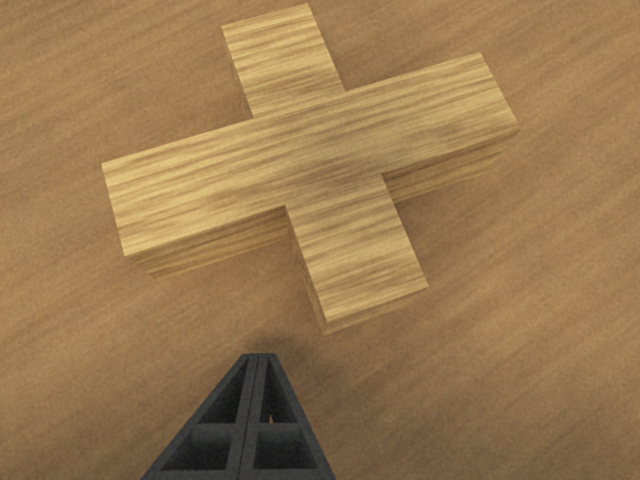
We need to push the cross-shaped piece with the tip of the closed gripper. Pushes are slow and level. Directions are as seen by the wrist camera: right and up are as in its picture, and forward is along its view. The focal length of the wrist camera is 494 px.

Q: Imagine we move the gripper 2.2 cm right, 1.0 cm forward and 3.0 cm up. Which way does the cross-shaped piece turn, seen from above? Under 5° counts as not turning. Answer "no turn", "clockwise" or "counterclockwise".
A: counterclockwise

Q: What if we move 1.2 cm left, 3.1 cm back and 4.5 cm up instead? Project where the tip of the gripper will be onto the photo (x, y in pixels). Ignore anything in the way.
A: [162, 163]
